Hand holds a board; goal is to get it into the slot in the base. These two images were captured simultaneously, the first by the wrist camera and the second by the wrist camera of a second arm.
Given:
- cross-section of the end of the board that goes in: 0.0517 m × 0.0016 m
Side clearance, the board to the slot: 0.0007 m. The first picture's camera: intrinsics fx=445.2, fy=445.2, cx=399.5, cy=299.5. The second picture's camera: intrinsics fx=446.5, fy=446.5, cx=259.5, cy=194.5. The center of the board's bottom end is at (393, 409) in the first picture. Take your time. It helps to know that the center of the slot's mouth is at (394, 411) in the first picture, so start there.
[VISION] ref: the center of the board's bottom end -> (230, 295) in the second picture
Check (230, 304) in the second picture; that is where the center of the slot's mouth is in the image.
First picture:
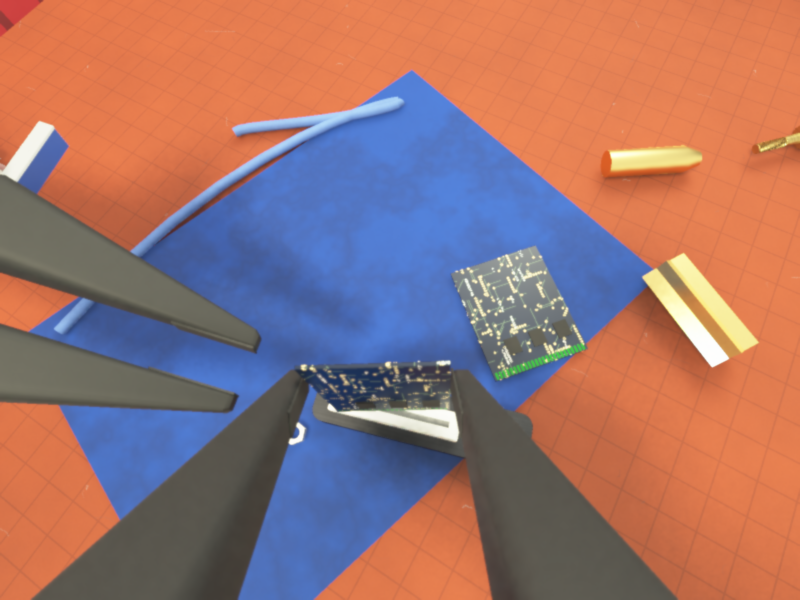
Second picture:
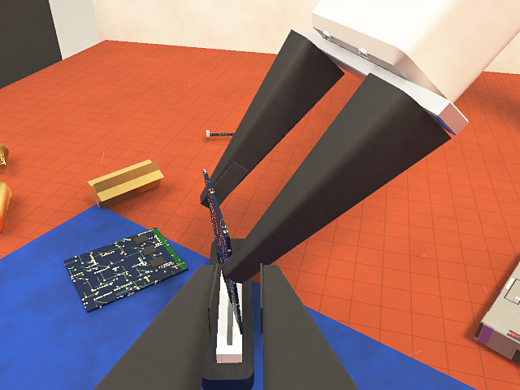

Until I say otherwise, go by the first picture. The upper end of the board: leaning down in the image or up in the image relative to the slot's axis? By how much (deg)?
Up, 5°
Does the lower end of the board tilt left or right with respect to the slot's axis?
Right
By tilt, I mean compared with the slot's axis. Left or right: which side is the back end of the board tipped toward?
Left
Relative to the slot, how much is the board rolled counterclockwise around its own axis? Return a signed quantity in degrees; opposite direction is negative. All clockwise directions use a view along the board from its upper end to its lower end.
14
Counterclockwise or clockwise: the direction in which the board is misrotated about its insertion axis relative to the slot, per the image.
counterclockwise
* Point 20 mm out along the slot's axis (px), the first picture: (391, 405)
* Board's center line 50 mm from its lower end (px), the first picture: (377, 378)
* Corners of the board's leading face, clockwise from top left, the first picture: (339, 408), (448, 406), (448, 409), (338, 412)
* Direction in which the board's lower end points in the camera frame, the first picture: [0.10, 0.44, 0.89]
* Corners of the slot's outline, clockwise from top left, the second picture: (229, 270), (234, 270), (232, 345), (226, 345)
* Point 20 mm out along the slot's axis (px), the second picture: (229, 277)
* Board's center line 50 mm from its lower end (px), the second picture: (218, 224)
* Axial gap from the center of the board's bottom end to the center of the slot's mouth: 7 mm
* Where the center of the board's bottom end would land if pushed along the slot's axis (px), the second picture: (230, 304)
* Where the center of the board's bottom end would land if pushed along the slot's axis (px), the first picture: (394, 411)
